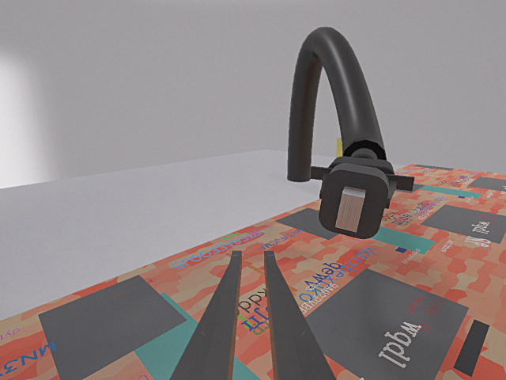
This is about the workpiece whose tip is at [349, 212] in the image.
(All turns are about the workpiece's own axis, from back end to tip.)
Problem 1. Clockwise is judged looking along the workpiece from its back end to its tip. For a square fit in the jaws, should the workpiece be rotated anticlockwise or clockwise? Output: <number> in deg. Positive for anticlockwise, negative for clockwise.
-5
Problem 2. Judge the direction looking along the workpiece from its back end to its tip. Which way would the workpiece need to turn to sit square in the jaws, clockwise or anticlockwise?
Clockwise
